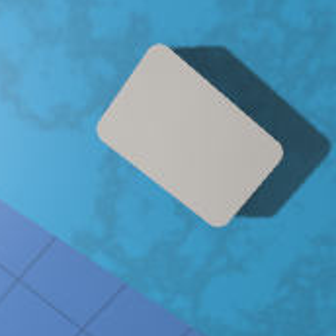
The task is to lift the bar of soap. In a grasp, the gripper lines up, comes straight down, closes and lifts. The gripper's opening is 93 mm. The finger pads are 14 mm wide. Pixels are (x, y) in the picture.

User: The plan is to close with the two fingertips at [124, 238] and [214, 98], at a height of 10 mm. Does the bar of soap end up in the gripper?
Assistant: No.
